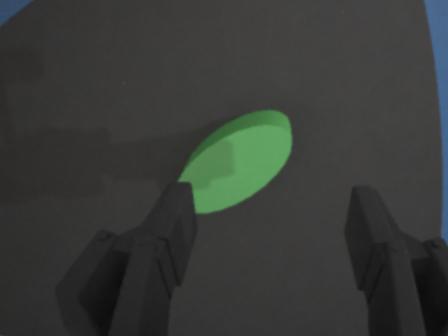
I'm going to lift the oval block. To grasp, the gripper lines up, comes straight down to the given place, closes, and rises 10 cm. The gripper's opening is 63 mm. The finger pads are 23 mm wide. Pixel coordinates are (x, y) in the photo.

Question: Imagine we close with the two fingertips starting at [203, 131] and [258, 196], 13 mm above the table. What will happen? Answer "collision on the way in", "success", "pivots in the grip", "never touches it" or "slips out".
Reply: success
